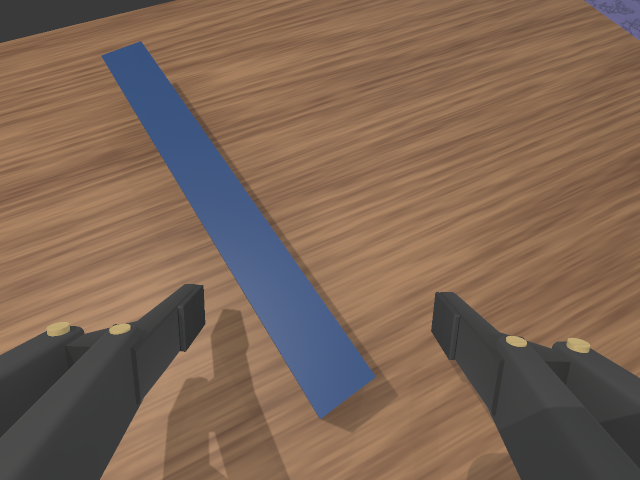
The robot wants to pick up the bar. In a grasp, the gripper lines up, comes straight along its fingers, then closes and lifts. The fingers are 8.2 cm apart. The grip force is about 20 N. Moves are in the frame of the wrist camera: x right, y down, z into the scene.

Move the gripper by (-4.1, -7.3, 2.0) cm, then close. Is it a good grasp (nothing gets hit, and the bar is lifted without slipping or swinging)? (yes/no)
no

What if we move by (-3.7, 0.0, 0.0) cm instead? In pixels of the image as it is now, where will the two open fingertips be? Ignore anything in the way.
(101, 304) and (329, 311)

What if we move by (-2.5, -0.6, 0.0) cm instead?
(134, 289) and (362, 296)

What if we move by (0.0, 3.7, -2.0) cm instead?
(183, 437) and (453, 446)

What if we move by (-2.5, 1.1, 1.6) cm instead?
(155, 323) and (357, 329)
